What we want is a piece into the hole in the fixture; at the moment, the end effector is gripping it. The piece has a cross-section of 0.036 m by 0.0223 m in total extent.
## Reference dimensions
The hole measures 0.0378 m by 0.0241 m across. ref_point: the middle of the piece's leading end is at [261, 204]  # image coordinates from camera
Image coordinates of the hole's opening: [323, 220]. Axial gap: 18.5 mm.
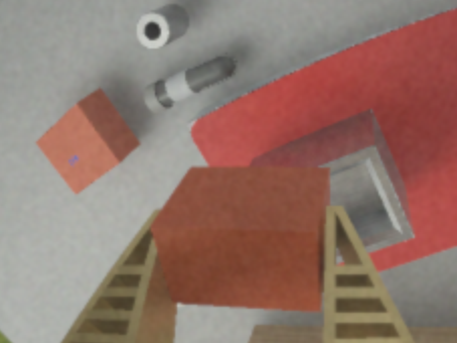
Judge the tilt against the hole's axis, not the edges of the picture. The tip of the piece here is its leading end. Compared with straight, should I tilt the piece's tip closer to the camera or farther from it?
Farther from the camera.

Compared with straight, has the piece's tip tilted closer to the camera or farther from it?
Closer to the camera.

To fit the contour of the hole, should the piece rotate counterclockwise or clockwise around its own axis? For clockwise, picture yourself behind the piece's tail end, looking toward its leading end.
Counterclockwise

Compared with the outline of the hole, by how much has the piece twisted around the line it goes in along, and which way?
Clockwise, 24.3°.

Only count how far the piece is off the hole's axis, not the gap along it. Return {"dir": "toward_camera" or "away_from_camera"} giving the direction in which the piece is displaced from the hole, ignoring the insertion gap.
{"dir": "toward_camera"}

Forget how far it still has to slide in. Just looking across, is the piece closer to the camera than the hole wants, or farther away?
closer

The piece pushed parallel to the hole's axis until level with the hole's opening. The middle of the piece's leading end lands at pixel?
[272, 173]

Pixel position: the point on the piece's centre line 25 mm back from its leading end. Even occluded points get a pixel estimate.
[239, 263]

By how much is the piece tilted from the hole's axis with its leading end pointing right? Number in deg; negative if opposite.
1.7

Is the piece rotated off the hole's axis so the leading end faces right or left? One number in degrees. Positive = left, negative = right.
-1.7

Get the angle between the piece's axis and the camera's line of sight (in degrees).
33.7 deg

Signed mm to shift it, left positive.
-18.1 mm

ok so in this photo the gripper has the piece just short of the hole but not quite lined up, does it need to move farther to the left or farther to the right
farther to the right

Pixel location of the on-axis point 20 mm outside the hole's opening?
[319, 258]

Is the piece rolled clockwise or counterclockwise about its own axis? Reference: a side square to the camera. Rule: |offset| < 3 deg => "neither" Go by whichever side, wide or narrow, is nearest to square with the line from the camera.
Counterclockwise
